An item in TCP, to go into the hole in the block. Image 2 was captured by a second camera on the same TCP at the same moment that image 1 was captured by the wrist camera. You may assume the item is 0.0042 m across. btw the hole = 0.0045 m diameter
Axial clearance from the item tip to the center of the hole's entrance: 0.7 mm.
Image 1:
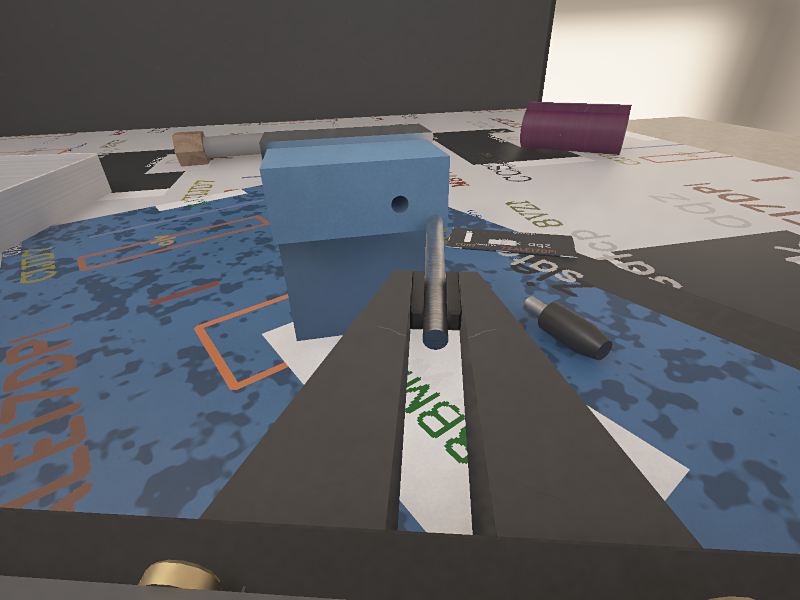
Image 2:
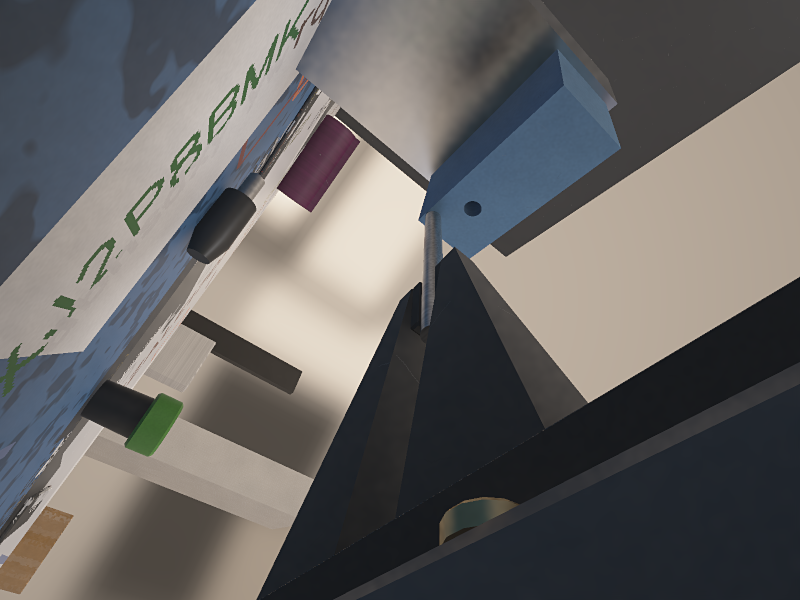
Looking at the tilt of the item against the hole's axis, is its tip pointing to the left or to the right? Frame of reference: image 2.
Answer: left
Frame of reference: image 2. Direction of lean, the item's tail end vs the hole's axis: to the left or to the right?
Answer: right
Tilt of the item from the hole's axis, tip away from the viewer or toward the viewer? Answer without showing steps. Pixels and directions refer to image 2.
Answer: away
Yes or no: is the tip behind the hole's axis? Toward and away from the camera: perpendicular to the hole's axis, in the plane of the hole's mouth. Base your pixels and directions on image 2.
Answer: yes
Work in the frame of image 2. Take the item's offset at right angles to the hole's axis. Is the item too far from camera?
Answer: Yes
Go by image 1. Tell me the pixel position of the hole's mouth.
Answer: (399, 204)
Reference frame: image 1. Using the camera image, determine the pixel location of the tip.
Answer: (434, 222)
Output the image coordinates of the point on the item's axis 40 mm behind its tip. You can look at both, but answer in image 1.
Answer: (435, 309)
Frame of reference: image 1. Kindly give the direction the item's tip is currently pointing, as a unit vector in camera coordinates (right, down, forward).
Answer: [0.07, -0.55, 0.83]
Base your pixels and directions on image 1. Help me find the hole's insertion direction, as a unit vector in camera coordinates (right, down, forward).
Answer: [-0.19, -0.51, 0.84]
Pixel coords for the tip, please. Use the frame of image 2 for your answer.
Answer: (433, 218)
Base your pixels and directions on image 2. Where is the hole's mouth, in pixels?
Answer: (472, 208)
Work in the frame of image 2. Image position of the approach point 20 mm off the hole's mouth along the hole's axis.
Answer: (465, 260)
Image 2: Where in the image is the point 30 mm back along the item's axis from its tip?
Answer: (433, 276)
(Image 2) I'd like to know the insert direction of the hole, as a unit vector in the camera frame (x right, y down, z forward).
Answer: [0.20, -0.71, 0.67]
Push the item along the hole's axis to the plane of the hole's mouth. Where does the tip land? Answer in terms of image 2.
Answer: (433, 217)
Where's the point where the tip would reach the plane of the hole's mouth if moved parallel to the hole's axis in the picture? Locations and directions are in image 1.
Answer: (434, 221)
